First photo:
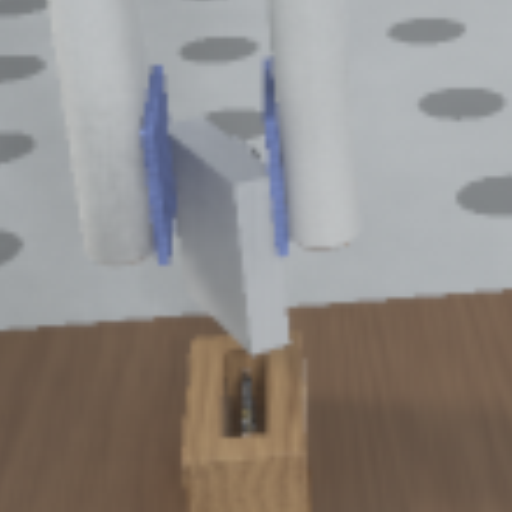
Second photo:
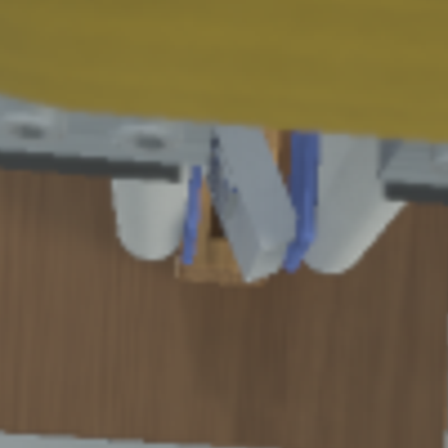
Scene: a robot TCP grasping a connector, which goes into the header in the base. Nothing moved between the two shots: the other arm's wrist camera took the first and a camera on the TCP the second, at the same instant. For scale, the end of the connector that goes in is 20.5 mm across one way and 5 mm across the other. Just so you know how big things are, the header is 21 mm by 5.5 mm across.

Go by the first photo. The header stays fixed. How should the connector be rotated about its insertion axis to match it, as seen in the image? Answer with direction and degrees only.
clockwise 25.1 degrees
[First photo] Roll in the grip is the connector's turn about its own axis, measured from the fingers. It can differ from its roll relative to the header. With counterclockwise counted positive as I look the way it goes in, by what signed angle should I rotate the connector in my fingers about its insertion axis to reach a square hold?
-25.1°
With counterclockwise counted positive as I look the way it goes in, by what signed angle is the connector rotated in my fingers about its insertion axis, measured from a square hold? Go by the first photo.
25.1°
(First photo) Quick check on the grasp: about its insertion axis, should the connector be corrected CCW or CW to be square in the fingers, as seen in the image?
CW
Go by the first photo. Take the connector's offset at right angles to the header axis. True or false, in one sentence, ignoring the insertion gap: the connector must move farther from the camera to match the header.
False, it must not move farther from the camera.
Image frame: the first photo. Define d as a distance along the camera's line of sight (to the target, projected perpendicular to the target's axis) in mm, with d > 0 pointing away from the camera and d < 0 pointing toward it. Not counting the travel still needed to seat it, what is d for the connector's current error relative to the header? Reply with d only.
7.9
